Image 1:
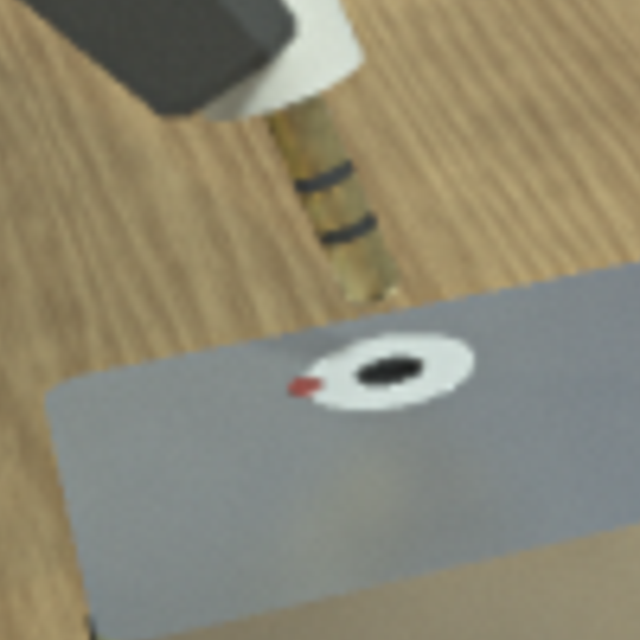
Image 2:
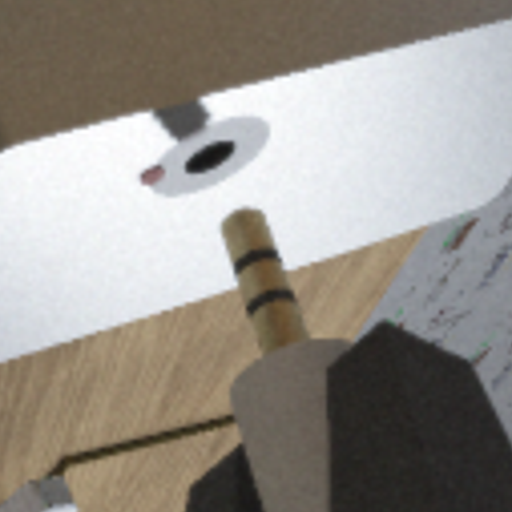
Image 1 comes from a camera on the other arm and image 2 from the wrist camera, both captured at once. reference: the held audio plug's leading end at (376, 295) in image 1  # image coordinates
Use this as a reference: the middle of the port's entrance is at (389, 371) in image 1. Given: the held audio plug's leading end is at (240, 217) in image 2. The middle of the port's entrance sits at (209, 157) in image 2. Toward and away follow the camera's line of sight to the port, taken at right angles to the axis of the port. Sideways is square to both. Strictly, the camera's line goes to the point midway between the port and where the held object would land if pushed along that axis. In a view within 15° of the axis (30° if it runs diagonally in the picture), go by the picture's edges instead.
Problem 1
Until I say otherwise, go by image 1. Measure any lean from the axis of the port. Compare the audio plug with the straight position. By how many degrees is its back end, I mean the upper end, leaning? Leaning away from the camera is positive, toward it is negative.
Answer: +7°
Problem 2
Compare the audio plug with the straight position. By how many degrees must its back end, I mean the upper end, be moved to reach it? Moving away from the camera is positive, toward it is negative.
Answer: -7°
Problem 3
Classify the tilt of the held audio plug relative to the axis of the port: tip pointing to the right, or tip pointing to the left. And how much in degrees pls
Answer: Right, 13°
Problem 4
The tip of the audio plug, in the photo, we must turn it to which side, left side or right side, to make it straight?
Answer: left
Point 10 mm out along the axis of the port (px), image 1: (363, 222)
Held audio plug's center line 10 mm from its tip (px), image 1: (310, 146)
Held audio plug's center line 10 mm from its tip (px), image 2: (280, 330)
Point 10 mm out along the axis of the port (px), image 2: (270, 269)
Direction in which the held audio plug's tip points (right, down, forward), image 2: [-0.24, -0.76, 0.61]
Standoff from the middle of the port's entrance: 5.3 mm
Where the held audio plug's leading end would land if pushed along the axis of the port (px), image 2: (209, 158)
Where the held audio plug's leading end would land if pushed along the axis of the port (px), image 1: (390, 373)
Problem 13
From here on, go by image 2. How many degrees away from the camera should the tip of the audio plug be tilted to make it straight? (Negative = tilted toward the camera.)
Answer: -13°
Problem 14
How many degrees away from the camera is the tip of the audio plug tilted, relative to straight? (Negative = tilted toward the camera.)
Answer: 13°
